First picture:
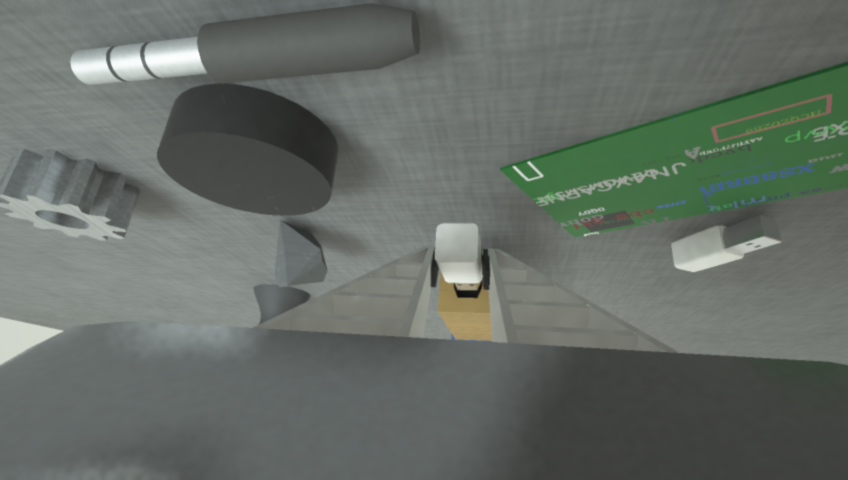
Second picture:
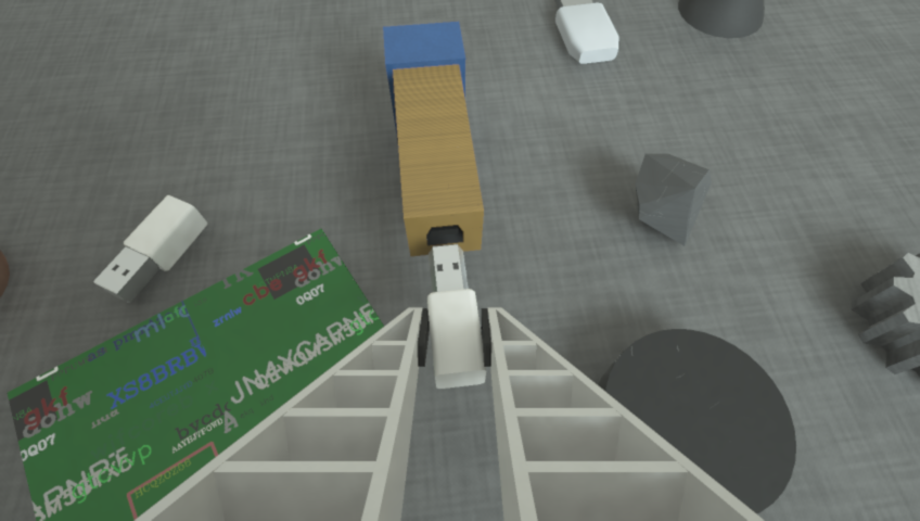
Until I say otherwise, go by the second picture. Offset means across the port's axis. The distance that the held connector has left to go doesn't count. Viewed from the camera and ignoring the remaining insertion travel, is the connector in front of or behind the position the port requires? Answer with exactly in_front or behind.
behind
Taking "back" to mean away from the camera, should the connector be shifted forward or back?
forward
